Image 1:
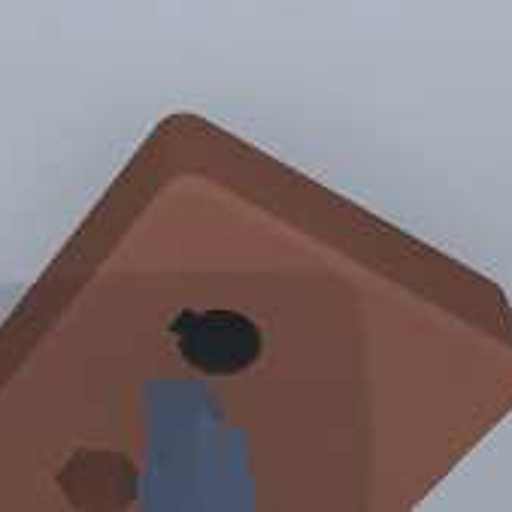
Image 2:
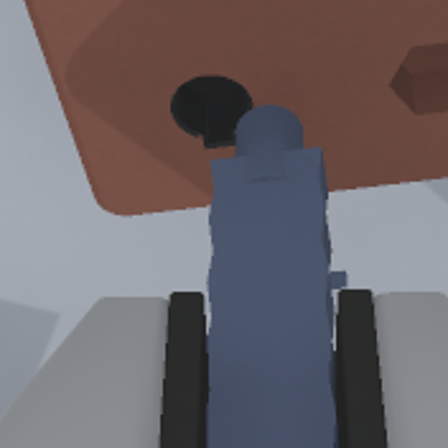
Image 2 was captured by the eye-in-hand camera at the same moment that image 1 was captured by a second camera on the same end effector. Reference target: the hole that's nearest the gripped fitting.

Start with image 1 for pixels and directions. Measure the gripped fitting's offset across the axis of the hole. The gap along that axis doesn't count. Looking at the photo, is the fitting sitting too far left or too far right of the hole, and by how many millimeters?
Too far left, 3.4 mm
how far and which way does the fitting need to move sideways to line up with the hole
3.4 mm right
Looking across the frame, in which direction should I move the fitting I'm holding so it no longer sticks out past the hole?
To the right.
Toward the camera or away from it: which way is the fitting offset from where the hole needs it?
Away
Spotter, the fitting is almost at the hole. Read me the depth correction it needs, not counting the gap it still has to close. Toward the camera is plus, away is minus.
+3.5 mm
